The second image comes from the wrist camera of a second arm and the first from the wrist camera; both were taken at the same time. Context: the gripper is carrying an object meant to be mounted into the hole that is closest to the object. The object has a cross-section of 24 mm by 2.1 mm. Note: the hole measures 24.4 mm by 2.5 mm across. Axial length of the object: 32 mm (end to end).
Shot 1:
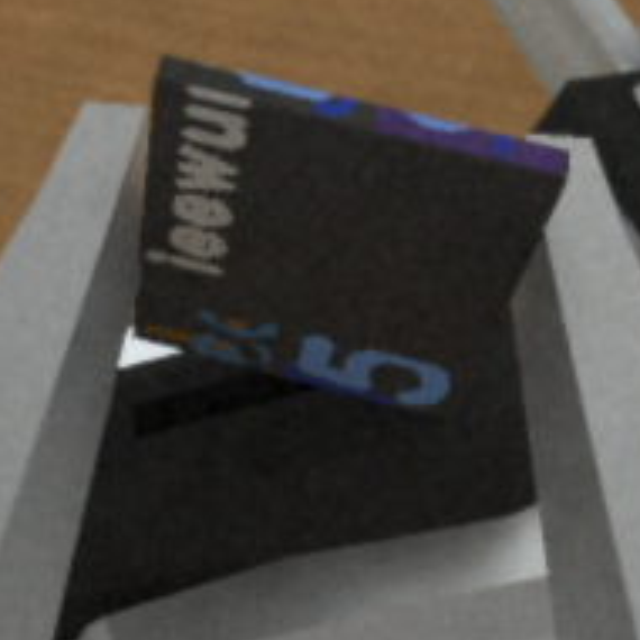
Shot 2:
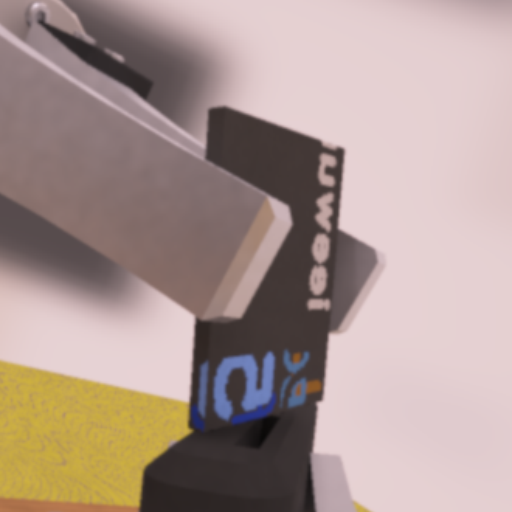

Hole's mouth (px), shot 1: (293, 377)
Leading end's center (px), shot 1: (293, 366)
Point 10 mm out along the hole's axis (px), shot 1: (294, 314)
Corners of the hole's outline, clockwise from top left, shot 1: (129, 404), (441, 320), (453, 351), (136, 438)
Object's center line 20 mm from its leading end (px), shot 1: (331, 223)
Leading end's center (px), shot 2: (263, 414)
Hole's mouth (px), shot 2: (261, 428)
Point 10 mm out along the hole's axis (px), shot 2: (270, 342)
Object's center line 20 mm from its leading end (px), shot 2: (276, 239)
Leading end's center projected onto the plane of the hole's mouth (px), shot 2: (261, 428)
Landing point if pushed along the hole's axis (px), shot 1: (292, 377)
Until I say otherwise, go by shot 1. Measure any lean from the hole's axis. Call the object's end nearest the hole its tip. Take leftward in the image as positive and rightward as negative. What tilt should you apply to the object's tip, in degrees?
-6°
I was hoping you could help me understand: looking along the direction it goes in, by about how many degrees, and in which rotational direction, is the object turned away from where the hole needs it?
28° clockwise
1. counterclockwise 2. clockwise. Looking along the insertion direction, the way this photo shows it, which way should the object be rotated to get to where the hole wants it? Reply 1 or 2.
1
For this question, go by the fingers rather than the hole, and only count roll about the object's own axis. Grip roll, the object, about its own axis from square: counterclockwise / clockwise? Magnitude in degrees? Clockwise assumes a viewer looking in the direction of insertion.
7 deg clockwise
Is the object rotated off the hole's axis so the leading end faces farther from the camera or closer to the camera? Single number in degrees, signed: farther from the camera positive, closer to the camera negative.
-1
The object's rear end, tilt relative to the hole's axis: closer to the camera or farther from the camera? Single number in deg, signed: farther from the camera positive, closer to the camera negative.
1
